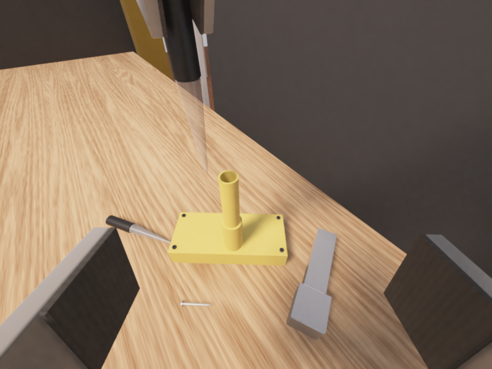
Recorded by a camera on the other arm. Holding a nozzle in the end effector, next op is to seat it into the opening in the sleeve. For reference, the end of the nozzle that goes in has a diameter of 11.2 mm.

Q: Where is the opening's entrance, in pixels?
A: [228, 176]

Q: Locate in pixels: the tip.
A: [206, 171]

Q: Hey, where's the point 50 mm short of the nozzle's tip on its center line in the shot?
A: [189, 84]

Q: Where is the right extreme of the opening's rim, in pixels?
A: [236, 175]

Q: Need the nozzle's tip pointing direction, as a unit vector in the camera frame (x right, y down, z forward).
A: [0.03, 0.75, 0.66]

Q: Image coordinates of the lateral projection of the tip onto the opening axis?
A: [227, 161]

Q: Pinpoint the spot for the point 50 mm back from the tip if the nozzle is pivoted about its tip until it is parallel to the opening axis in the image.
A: [191, 87]

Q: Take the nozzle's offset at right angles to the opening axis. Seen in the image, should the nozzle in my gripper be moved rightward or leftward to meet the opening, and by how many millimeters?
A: Rightward, 14 mm

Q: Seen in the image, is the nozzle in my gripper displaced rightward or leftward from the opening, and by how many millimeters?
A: Leftward, 14 mm

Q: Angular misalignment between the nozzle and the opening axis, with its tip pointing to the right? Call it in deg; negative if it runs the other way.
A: 1.2

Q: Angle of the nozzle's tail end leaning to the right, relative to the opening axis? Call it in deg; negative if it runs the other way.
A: -1.2

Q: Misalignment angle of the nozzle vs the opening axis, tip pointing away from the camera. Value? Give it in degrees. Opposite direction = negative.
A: -4.2

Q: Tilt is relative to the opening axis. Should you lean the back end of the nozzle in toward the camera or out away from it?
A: toward

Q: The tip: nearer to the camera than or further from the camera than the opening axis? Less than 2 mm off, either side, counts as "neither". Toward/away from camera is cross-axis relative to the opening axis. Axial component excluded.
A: Nearer

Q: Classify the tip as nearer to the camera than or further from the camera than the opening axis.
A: Nearer
